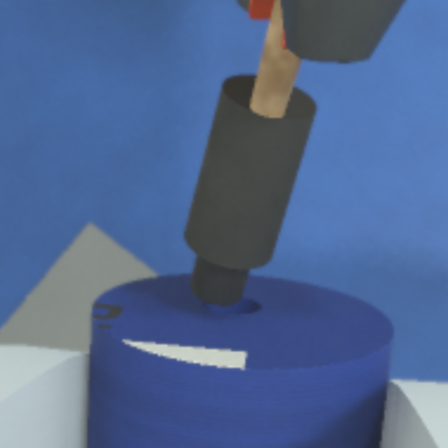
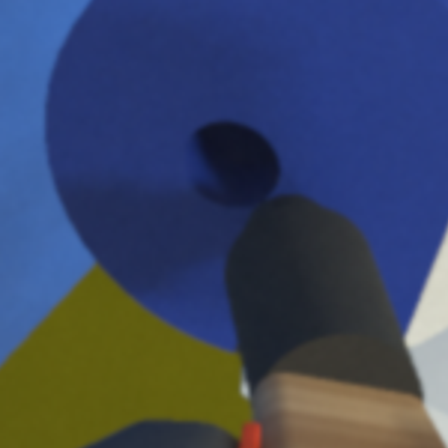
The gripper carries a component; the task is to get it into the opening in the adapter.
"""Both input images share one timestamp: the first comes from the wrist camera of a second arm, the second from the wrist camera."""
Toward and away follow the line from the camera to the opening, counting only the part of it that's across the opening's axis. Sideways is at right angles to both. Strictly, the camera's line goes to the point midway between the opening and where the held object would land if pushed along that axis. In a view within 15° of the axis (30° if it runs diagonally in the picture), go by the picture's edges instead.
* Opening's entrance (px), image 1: (231, 304)
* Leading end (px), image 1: (215, 290)
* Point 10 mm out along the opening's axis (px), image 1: (237, 224)
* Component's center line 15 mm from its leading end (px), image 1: (246, 179)
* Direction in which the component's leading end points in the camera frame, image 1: [-0.25, 0.87, 0.41]
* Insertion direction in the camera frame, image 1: [-0.08, 0.99, 0.15]
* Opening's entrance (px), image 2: (231, 165)
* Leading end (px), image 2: (287, 231)
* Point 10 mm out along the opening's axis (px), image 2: (198, 235)
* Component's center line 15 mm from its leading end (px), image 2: (316, 329)
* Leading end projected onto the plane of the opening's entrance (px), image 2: (296, 209)
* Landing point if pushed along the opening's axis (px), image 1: (213, 317)

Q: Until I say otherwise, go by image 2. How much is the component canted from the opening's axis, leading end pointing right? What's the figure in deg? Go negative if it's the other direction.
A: -15

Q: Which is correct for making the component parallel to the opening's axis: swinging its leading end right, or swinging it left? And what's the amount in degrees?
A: 15° right

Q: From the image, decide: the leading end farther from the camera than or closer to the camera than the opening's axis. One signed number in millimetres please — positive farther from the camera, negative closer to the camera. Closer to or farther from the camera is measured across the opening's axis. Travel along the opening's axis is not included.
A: +1.3

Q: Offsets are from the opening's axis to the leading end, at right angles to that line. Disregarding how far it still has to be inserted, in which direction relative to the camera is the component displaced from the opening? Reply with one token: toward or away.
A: away

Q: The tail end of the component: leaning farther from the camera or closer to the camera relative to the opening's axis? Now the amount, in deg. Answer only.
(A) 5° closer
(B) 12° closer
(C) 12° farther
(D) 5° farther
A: B

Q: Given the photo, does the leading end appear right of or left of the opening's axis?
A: Right

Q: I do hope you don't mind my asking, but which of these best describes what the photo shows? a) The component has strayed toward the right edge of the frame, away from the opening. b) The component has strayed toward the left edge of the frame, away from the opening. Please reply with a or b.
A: a

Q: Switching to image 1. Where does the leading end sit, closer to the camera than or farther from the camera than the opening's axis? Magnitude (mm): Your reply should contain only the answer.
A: 5.4 mm closer

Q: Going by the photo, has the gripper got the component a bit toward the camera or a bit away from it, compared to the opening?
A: A bit toward the camera, 5.4 mm.

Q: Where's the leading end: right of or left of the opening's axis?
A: Left

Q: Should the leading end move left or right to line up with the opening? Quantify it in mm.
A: 2.0 mm right
